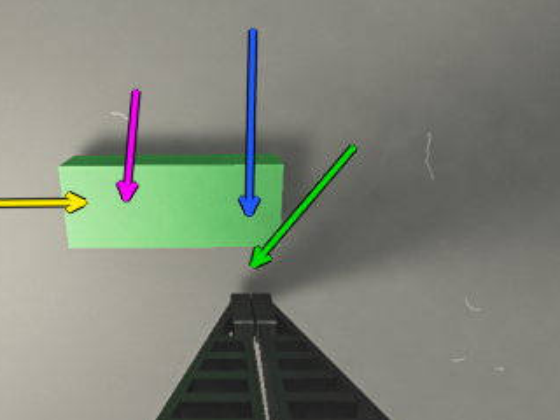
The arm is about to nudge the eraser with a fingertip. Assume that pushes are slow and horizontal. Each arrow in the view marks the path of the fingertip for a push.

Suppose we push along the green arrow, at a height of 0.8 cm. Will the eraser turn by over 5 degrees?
Yes
